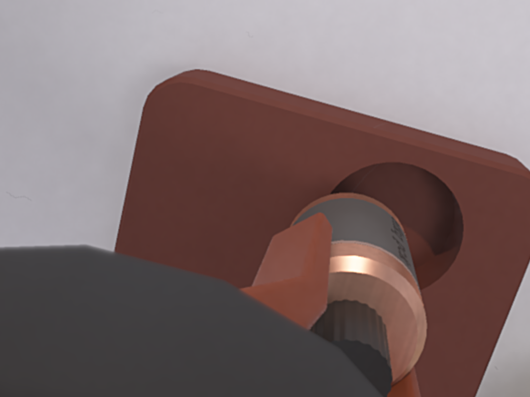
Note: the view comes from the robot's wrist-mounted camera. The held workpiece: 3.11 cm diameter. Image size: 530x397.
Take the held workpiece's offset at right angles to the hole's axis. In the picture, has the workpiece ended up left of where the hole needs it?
Yes

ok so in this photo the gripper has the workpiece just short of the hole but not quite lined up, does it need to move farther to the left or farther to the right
farther to the right

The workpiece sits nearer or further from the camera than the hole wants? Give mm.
Further, 0.8 mm.

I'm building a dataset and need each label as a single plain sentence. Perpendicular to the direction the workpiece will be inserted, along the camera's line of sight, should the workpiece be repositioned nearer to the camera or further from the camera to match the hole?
It should be repositioned nearer to the camera.
